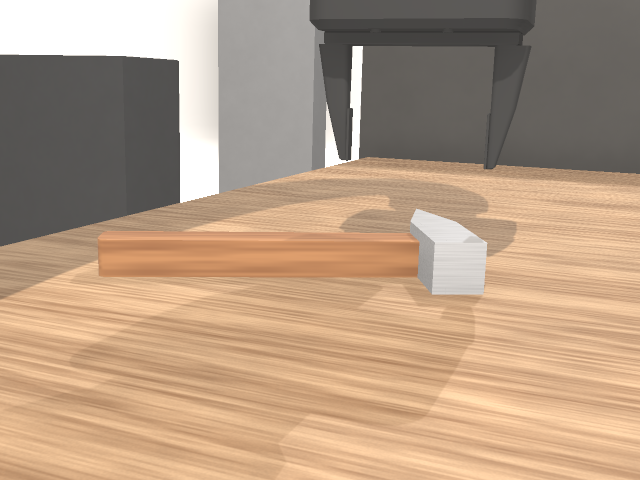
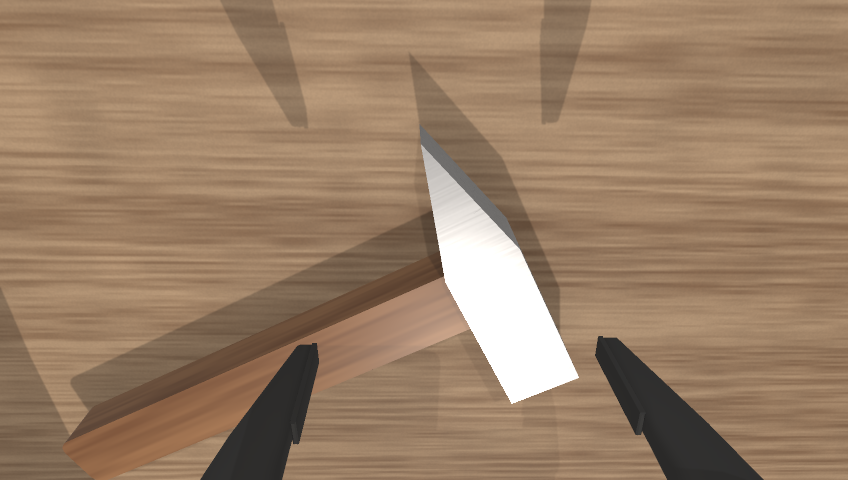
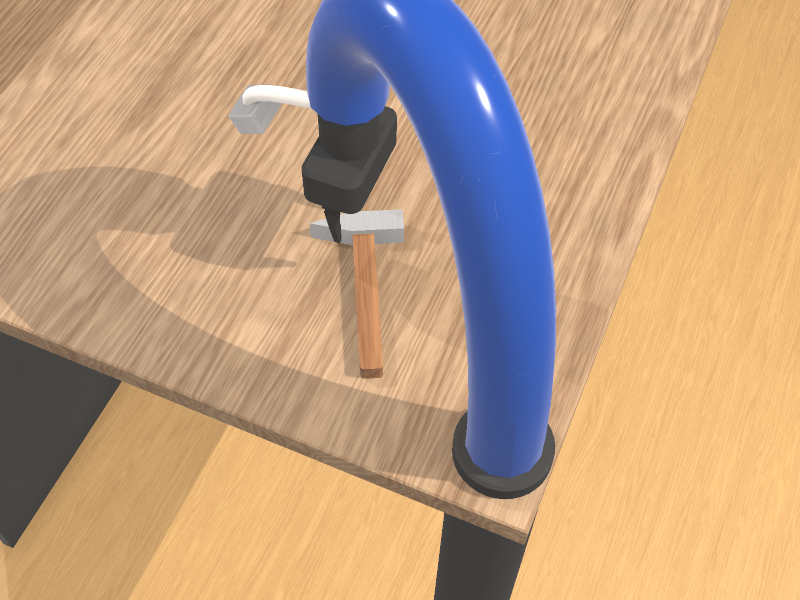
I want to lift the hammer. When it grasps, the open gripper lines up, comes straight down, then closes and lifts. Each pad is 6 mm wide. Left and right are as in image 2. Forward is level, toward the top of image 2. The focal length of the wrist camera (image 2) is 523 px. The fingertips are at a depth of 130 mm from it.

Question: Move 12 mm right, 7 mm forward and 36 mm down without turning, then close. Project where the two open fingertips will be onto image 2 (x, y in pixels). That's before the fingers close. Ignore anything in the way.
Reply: [373, 259] and [600, 254]

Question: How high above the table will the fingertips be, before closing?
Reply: 18 mm

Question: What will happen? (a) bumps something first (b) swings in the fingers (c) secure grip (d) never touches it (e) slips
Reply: c

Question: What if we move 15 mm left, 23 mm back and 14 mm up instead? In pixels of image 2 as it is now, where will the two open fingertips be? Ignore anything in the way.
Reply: [256, 466] and [541, 458]

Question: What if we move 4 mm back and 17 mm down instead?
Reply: [329, 327] and [574, 321]
